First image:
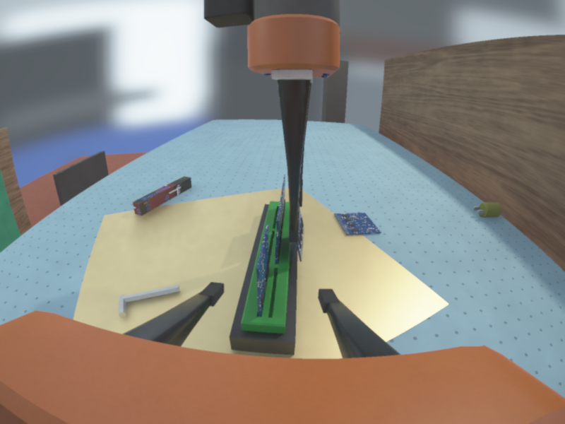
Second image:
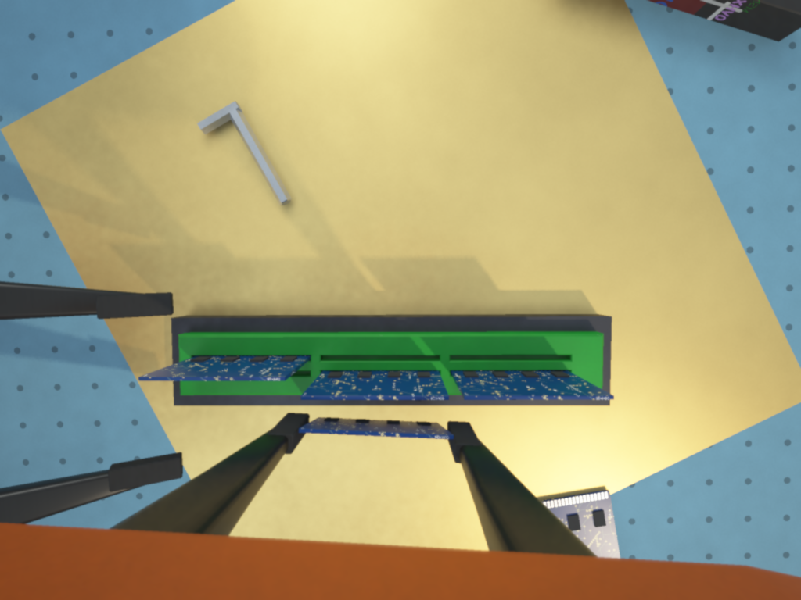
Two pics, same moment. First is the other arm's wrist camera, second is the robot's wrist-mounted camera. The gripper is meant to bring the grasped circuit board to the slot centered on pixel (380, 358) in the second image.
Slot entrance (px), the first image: (271, 245)
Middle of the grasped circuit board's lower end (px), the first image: (302, 245)
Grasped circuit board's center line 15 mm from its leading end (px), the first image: (299, 231)
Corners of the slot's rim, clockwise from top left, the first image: (272, 230), (274, 230), (269, 263), (266, 263)
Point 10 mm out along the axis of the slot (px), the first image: (271, 236)
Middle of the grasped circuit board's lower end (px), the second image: (378, 421)
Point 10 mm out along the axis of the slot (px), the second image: (379, 362)
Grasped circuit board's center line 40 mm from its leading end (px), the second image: (376, 431)
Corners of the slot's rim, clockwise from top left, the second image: (320, 355), (440, 355), (440, 360), (320, 361)
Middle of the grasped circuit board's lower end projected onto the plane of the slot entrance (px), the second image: (378, 419)
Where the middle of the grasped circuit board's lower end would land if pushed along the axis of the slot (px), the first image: (302, 247)
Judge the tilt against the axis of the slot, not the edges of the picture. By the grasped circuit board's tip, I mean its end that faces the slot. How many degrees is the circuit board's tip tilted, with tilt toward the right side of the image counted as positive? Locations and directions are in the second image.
-3°
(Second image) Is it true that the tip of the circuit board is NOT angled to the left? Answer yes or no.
no
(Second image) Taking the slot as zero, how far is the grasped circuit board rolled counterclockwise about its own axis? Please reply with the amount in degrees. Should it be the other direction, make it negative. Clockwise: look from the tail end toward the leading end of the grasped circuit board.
-3
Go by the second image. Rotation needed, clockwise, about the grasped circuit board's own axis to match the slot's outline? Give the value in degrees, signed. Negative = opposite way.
-3
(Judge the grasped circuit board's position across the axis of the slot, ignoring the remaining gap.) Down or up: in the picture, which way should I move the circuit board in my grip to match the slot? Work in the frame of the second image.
up
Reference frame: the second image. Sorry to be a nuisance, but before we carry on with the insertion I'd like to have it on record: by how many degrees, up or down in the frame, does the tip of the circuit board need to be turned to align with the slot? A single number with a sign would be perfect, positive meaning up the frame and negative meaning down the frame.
+14°
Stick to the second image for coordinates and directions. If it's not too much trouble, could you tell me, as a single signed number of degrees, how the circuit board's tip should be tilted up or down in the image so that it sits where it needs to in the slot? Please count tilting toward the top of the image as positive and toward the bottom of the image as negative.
+14°
